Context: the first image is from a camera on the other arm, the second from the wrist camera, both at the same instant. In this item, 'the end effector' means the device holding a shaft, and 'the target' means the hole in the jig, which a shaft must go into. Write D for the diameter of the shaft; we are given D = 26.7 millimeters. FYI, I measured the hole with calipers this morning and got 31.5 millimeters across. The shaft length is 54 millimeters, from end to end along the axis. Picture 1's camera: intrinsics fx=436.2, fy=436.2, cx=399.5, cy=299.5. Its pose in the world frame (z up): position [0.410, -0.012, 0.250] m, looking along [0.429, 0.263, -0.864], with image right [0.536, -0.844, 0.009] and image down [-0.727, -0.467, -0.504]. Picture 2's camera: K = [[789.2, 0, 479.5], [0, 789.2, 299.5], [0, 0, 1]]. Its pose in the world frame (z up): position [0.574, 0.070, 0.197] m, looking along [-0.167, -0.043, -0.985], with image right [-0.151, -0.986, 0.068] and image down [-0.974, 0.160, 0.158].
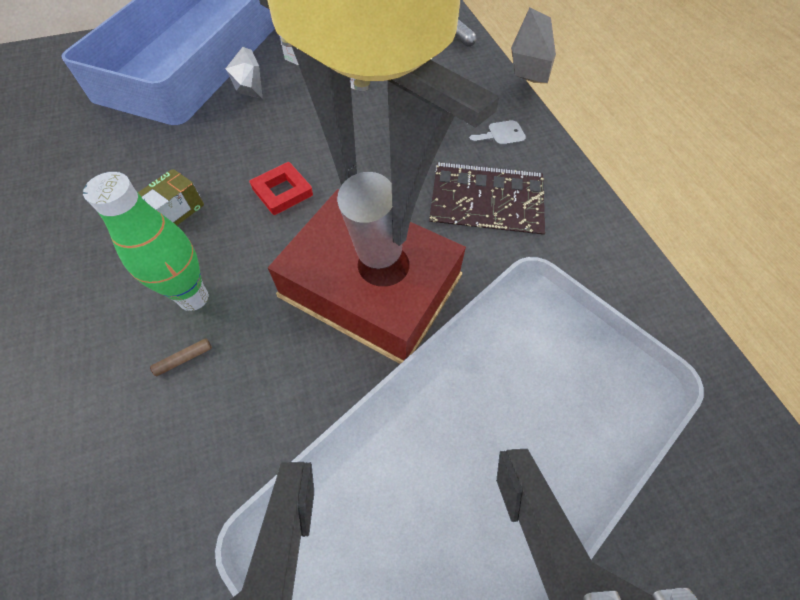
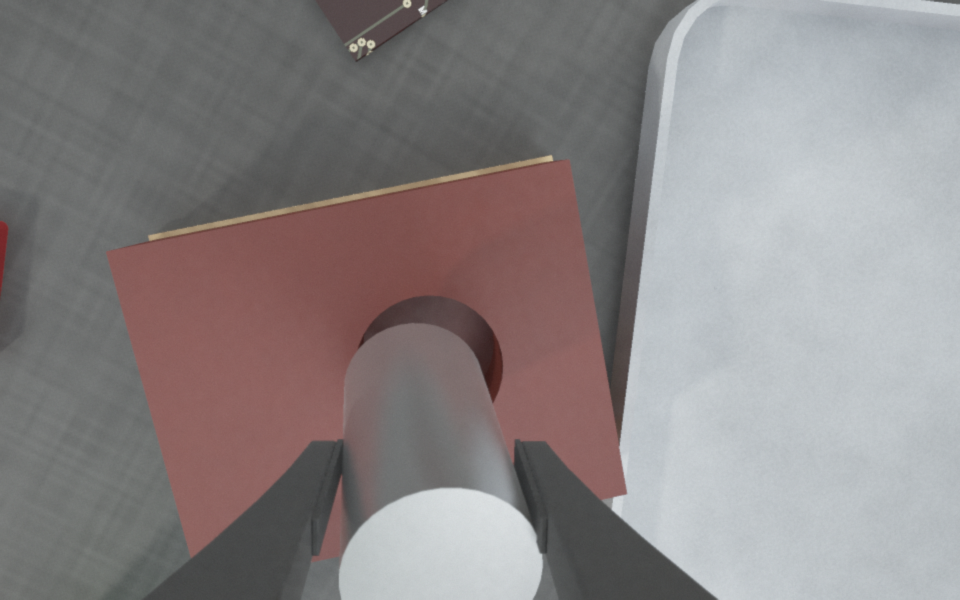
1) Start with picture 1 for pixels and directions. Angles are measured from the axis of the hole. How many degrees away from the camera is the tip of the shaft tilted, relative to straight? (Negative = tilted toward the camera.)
12°

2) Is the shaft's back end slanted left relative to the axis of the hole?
yes

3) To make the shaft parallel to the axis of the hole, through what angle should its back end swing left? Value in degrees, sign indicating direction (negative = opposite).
-5

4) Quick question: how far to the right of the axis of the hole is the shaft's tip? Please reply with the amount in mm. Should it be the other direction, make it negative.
-2.1

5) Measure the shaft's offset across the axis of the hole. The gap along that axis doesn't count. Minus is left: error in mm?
-2.1 mm

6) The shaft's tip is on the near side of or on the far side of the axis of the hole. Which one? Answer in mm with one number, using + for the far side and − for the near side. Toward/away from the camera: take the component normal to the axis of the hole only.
2.2

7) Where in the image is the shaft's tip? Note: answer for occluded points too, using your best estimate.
[379, 246]

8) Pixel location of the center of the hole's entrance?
[383, 264]

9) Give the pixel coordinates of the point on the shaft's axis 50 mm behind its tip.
[367, 201]

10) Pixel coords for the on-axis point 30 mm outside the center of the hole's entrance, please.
[382, 232]

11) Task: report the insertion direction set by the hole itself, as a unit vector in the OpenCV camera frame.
[-0.01, 0.50, 0.86]

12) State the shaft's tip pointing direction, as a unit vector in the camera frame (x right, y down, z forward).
[0.07, 0.31, 0.95]

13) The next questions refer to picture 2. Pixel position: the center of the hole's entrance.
[429, 368]

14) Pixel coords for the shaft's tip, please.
[414, 386]

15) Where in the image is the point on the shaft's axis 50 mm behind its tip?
[439, 555]

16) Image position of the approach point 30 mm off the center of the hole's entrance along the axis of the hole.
[430, 410]

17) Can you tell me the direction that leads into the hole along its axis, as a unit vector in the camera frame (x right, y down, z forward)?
[-0.07, -0.16, 0.99]

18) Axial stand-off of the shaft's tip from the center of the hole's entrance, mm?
14.7 mm

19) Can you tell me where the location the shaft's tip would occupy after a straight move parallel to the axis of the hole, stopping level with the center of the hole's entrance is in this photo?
[414, 368]

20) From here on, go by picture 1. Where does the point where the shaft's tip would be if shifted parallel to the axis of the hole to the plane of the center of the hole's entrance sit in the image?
[379, 261]
